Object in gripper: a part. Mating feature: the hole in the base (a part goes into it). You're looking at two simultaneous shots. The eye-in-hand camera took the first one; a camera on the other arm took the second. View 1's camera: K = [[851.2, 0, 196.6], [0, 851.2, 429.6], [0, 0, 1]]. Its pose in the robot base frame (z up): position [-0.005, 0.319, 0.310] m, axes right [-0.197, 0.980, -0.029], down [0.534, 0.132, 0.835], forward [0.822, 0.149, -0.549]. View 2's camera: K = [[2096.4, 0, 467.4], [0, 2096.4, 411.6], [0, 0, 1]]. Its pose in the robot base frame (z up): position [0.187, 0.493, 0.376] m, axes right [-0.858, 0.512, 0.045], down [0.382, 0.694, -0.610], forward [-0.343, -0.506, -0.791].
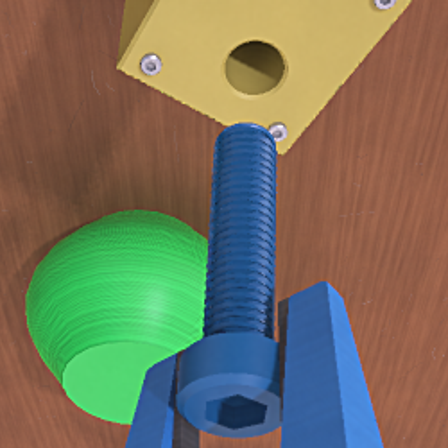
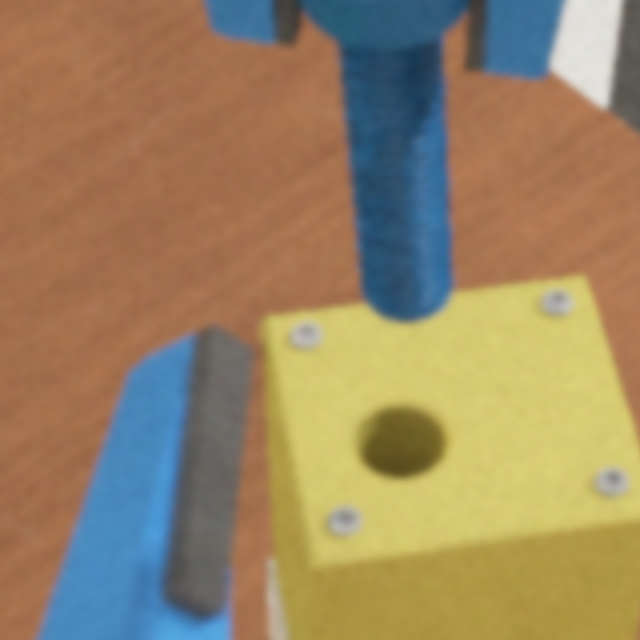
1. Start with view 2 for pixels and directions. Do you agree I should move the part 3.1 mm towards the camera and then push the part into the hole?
Not yet. Swing the part's back end 3.7 degrees right, pivoting on its tip. Then make that move, and guide it straight in.
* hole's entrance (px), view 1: (254, 70)
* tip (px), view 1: (245, 145)
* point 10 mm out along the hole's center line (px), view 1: (254, 100)
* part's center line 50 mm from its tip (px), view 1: (237, 365)
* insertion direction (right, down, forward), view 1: [0.03, -0.84, 0.55]
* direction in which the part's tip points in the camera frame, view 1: [0.05, -0.87, 0.49]
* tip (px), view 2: (407, 289)
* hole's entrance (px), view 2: (399, 438)
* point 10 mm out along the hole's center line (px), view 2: (401, 392)
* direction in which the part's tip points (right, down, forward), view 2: [0.02, 0.59, 0.81]
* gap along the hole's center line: 27.1 mm
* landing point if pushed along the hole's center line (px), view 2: (402, 420)
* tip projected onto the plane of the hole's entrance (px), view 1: (245, 60)

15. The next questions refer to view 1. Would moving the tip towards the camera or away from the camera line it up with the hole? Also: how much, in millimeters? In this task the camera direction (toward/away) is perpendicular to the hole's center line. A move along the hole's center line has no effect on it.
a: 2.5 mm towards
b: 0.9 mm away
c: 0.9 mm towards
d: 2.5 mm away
d

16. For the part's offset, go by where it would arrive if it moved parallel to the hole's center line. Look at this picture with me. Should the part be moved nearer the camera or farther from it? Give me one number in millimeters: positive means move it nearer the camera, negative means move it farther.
-2.5 mm
